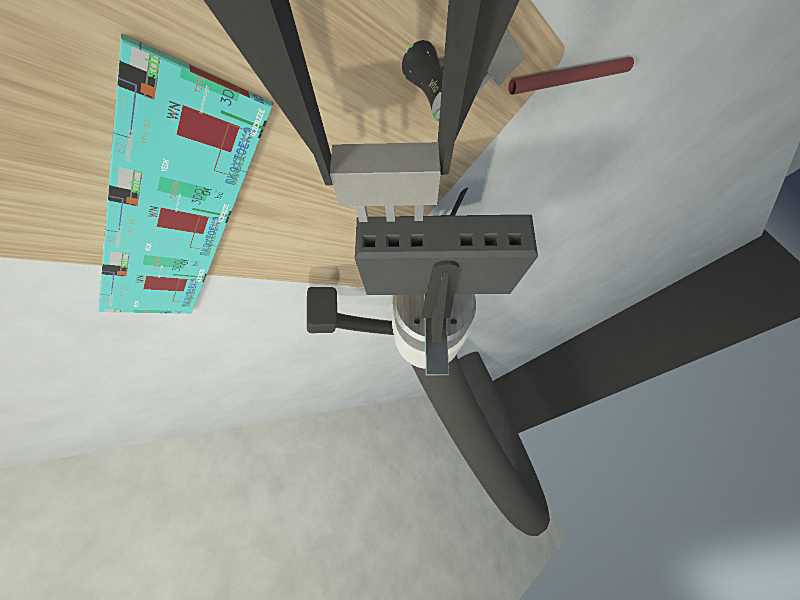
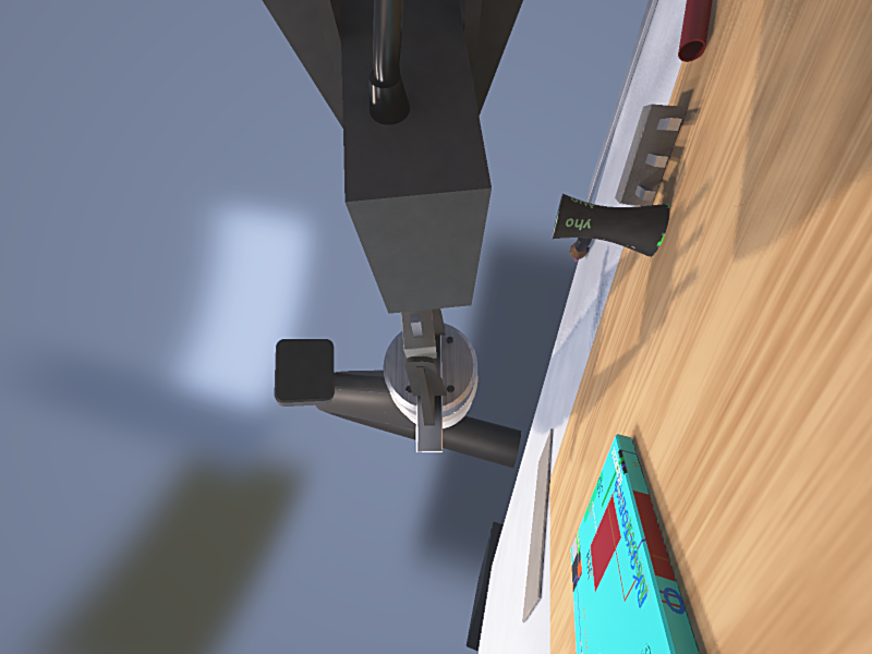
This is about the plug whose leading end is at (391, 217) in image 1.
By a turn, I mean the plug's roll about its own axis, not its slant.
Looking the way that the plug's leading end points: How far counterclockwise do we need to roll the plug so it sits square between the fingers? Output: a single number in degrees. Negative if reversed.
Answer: 5
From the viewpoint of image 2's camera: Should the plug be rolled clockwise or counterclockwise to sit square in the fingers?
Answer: Clockwise
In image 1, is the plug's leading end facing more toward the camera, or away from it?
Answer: Away
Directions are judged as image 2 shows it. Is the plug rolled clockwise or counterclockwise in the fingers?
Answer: Counterclockwise
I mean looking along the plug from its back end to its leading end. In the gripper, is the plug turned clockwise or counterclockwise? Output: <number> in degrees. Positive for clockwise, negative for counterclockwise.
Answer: 5
